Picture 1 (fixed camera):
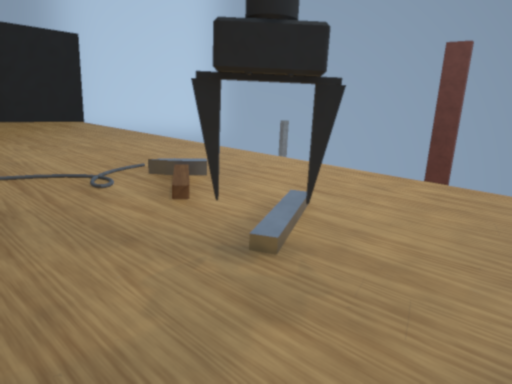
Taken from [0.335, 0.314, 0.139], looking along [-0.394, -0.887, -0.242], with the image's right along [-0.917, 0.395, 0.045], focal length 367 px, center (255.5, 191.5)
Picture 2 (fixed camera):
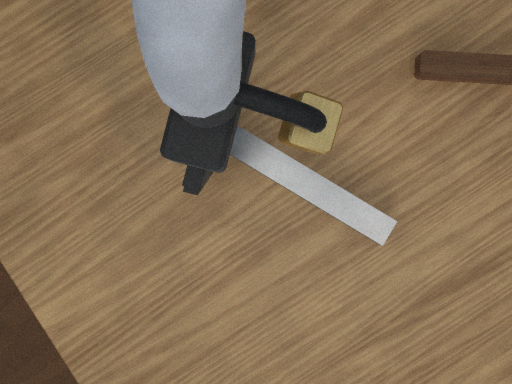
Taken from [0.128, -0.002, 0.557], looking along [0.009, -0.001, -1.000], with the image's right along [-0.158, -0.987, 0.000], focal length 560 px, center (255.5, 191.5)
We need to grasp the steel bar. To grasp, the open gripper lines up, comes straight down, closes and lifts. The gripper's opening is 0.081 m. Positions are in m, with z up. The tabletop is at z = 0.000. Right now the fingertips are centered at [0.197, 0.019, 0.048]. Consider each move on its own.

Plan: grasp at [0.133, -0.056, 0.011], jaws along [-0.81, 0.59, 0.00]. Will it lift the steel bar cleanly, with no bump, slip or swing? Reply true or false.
true

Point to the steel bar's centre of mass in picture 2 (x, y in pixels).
[303, 182]

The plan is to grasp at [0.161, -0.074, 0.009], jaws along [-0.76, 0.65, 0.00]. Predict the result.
A finger hits the steel bar on the way in.
